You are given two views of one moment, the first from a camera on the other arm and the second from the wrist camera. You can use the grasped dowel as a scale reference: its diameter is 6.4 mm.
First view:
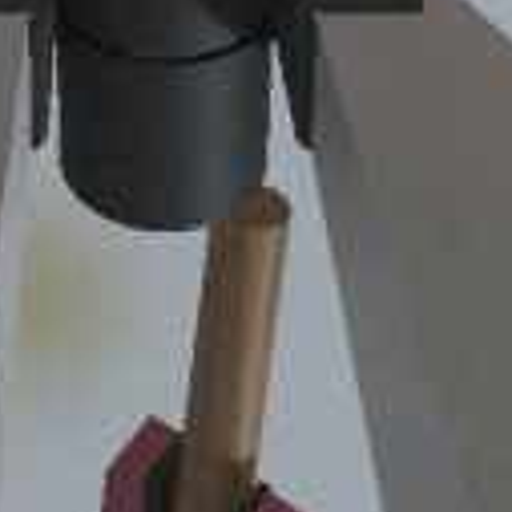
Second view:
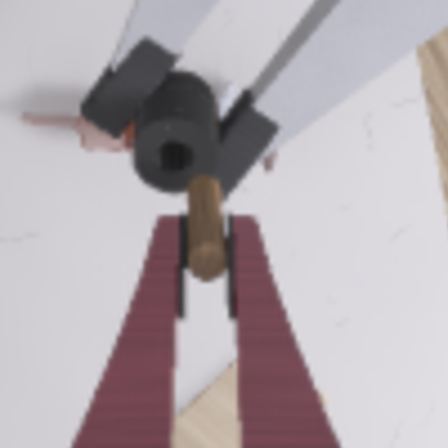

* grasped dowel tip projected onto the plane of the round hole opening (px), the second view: (203, 177)
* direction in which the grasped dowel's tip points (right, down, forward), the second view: [0.01, -0.34, 0.94]
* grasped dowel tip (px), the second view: (203, 191)
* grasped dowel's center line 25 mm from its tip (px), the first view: (215, 481)
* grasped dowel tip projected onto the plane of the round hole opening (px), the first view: (254, 150)
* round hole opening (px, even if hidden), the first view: (162, 152)
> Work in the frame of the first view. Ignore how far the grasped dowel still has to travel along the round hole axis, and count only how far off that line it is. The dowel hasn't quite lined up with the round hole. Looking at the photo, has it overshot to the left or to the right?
It has overshot to the right.
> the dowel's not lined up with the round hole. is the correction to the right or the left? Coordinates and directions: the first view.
to the left
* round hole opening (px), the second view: (174, 157)
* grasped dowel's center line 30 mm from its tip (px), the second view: (206, 248)
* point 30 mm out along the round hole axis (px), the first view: (159, 438)
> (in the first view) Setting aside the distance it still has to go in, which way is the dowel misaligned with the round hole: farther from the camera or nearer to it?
Farther
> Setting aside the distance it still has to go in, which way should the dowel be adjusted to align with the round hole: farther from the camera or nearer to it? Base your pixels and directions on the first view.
Nearer
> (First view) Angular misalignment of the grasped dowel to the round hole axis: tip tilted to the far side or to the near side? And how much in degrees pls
far side, 10.6°
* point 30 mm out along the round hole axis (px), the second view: (169, 241)
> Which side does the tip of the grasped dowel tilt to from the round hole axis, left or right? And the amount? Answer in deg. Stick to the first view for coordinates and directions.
right, 5.3°
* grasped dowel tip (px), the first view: (252, 204)
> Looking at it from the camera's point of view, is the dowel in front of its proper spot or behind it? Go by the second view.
behind
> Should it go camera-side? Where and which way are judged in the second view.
Yes.
